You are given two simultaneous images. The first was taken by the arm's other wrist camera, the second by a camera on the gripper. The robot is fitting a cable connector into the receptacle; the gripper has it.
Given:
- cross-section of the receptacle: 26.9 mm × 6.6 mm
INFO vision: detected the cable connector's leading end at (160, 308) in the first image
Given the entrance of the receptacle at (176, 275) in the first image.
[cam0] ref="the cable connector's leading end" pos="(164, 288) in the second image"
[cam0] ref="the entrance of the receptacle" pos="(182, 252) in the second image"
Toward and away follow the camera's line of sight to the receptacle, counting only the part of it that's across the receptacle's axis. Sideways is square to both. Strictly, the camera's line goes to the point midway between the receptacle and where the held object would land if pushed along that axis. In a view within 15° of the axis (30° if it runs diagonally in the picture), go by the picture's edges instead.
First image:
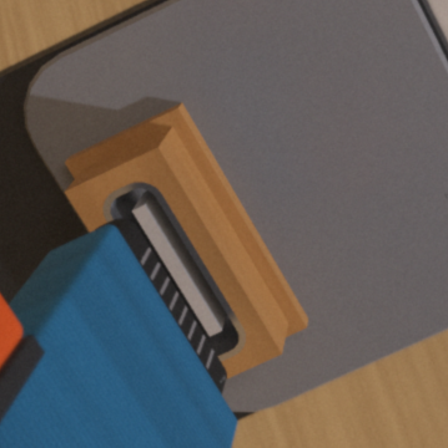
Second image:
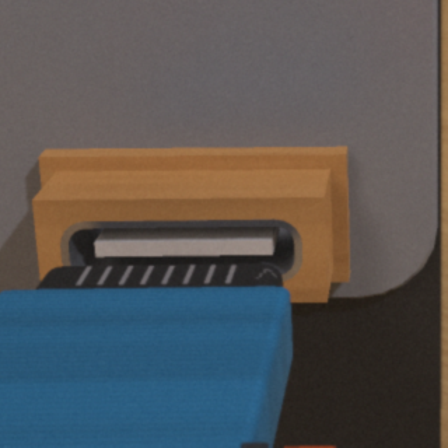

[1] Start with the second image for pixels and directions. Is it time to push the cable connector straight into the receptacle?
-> Yes. It's lined up and straight, so slide it straight in.
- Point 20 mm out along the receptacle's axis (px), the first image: (131, 370)
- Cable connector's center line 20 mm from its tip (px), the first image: (109, 418)
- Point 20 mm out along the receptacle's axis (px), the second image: (131, 359)
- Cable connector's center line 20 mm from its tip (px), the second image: (106, 413)
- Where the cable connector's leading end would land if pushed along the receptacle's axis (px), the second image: (182, 252)
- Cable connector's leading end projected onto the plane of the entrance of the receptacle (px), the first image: (176, 275)
